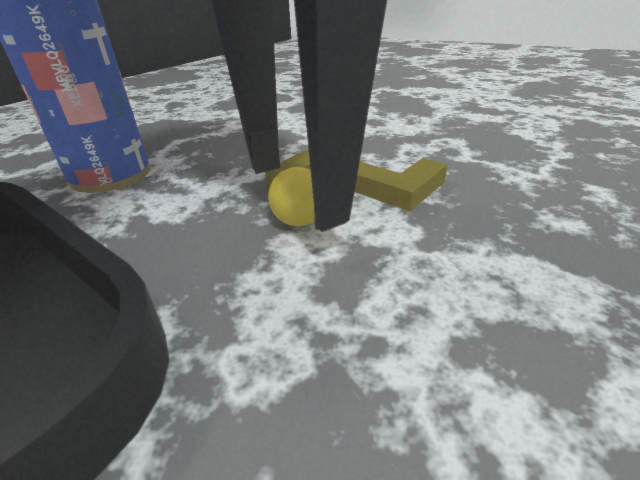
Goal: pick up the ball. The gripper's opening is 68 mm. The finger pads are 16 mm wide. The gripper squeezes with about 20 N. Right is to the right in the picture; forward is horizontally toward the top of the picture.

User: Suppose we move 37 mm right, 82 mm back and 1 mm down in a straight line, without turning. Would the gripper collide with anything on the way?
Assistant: Yes
